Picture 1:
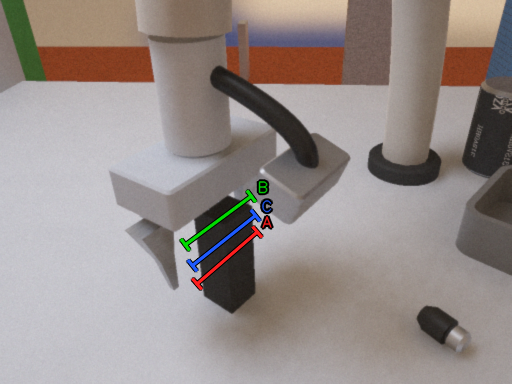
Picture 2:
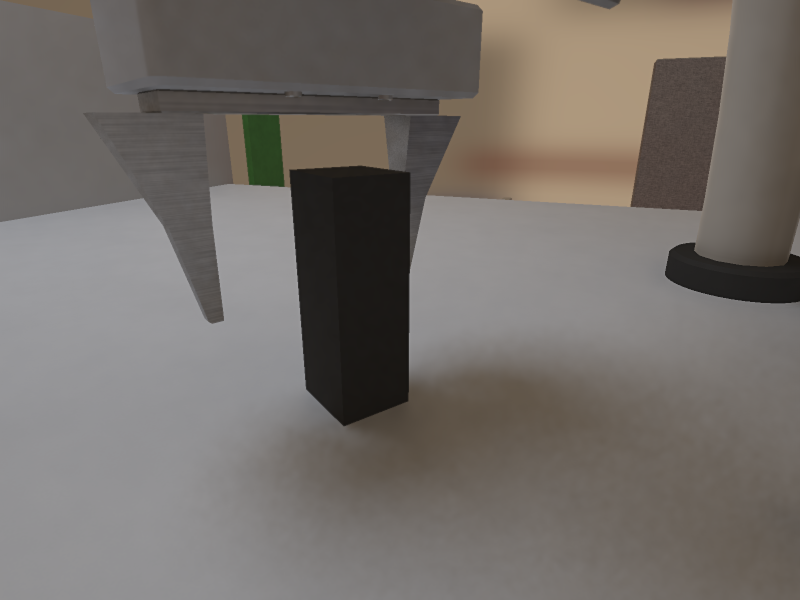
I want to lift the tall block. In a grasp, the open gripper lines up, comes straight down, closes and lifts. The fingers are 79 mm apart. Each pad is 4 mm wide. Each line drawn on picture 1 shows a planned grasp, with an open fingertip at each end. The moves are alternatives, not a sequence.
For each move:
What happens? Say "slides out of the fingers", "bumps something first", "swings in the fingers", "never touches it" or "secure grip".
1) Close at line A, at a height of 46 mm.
secure grip
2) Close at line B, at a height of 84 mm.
secure grip
